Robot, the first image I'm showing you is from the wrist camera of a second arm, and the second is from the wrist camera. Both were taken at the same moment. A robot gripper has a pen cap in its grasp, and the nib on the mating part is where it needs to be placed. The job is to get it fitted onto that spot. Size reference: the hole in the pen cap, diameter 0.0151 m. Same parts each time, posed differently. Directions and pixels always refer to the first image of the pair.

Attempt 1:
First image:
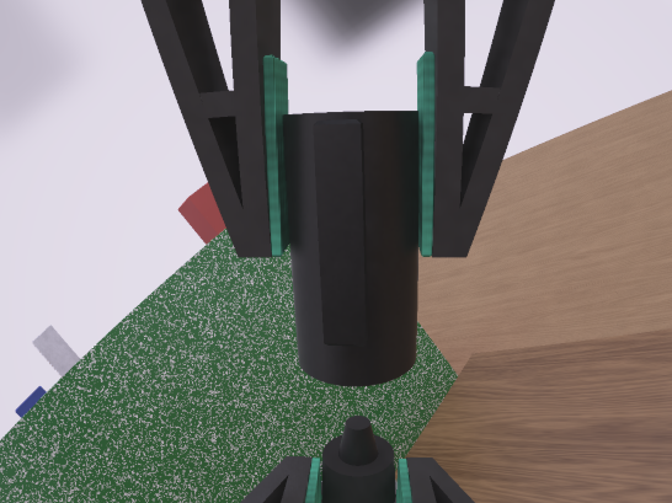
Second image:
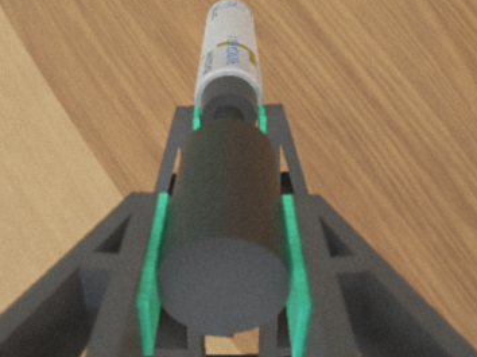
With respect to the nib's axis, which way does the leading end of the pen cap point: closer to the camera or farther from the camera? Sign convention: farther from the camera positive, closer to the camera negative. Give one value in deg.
0
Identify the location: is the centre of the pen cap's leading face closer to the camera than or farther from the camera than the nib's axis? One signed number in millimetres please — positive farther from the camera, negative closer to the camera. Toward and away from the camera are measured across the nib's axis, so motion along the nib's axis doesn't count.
0.0
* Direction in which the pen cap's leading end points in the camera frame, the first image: [0.03, 0.93, 0.37]
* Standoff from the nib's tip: 12.8 mm

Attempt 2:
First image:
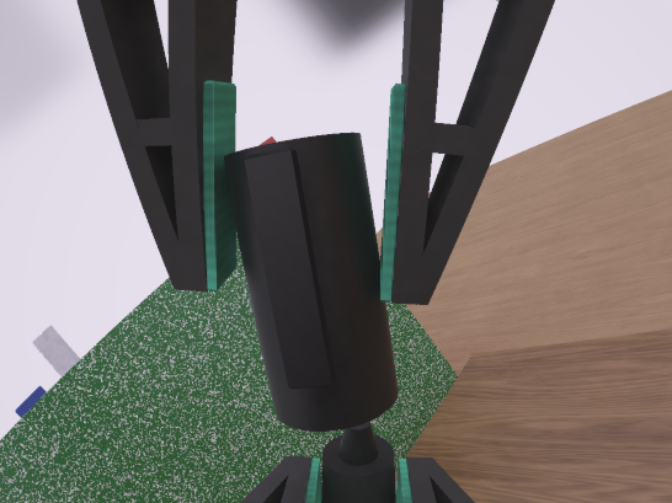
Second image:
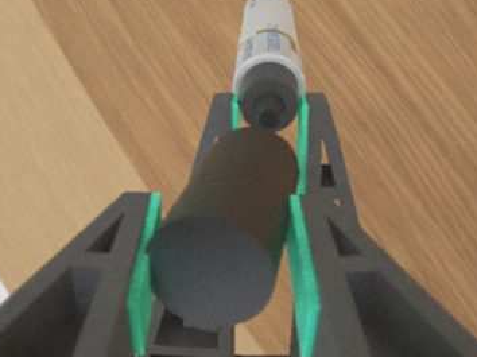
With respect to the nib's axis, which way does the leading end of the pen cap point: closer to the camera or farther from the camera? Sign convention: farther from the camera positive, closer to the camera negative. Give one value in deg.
-7
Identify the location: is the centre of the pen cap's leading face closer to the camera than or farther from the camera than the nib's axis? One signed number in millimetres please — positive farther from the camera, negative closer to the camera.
-7.1
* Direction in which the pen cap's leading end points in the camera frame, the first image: [0.16, 0.95, 0.25]
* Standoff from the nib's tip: 9.1 mm

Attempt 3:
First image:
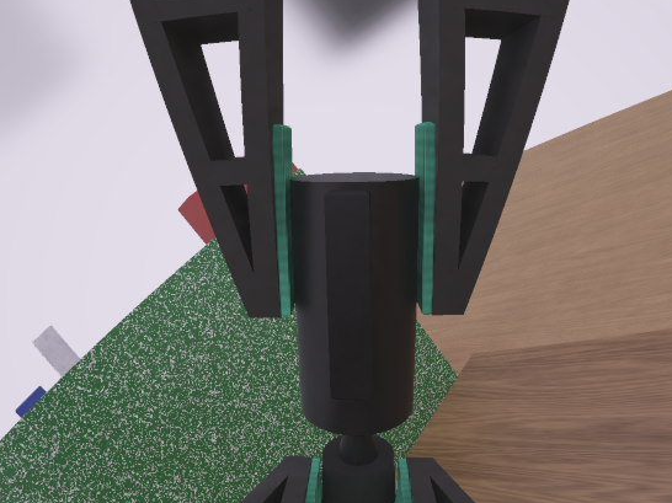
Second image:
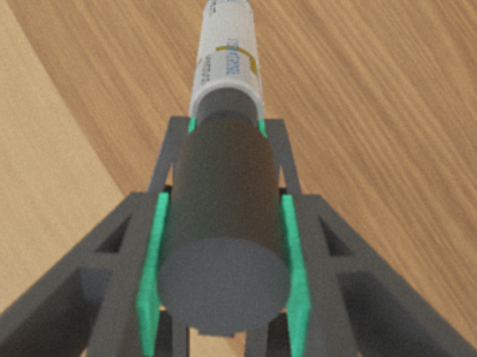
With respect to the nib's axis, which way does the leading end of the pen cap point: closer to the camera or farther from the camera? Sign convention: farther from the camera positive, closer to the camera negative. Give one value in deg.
-3
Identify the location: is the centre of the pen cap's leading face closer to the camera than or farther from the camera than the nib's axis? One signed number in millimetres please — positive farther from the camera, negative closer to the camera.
0.3
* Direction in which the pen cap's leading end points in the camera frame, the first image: [0.02, 0.95, 0.32]
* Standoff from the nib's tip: 3.2 mm

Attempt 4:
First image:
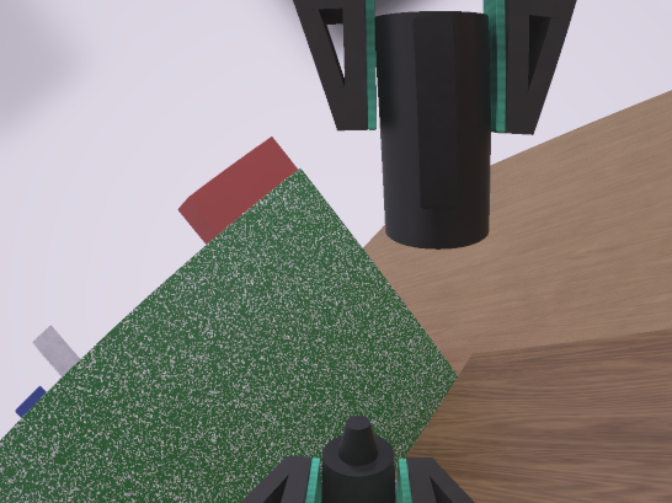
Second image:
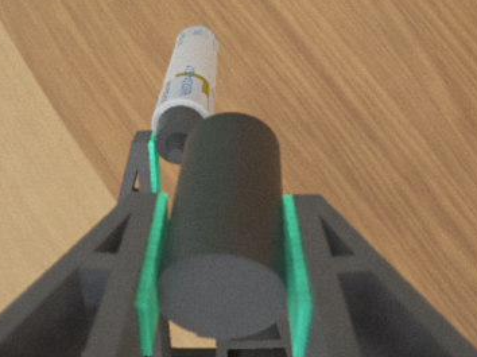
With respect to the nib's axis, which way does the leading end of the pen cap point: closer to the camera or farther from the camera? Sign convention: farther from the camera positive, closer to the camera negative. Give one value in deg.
6
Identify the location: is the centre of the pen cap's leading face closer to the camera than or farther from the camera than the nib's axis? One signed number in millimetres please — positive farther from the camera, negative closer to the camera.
18.1
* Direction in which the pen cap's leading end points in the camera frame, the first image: [0.07, 0.88, 0.46]
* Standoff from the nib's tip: 29.6 mm

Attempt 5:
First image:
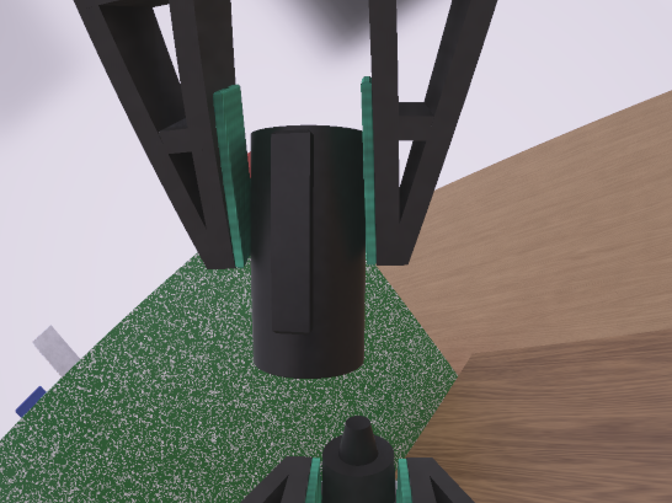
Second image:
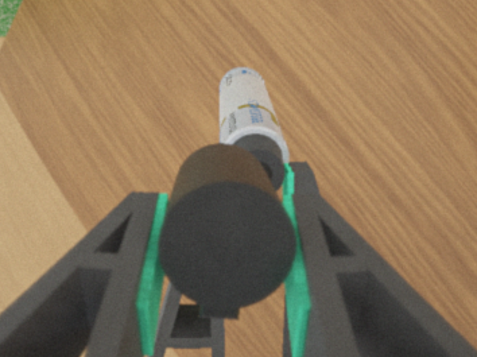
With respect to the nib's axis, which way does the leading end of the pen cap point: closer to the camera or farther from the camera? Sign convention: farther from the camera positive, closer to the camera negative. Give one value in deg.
-11
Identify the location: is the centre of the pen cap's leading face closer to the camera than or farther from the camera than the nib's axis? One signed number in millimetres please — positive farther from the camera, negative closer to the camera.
4.7
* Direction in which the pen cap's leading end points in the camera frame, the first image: [-0.01, 0.98, 0.19]
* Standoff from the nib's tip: 10.0 mm
